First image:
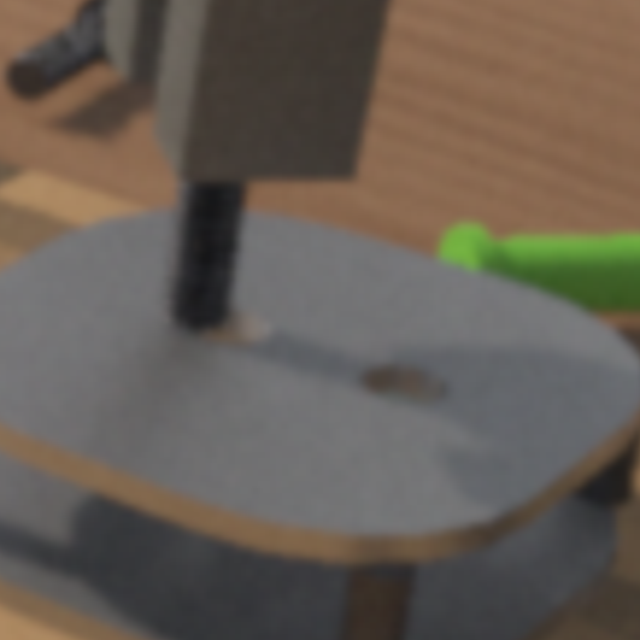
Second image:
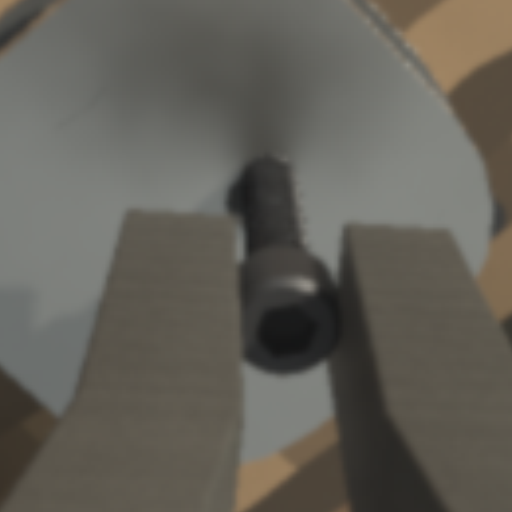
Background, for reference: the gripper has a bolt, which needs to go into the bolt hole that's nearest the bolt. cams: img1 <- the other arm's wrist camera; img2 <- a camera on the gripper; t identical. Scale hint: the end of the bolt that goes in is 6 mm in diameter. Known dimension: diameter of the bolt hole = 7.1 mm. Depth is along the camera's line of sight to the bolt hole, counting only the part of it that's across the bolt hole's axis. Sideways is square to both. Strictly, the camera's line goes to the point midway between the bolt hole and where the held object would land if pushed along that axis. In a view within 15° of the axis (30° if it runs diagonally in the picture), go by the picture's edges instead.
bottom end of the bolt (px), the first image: (194, 318)
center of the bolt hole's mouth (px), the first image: (227, 325)
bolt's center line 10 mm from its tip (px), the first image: (208, 219)
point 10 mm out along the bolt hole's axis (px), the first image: (240, 222)
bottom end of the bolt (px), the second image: (269, 178)
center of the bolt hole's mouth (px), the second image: (259, 201)
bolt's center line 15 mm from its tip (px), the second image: (277, 257)
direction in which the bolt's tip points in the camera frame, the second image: [-0.02, -0.28, 0.96]
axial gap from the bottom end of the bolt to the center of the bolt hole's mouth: 0 mm
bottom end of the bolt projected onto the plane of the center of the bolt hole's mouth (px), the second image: (268, 177)
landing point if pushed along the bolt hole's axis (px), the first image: (194, 321)
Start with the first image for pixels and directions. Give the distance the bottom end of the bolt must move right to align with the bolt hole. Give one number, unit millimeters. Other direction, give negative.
3
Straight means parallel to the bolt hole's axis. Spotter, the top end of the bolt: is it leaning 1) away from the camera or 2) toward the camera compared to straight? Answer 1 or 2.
2
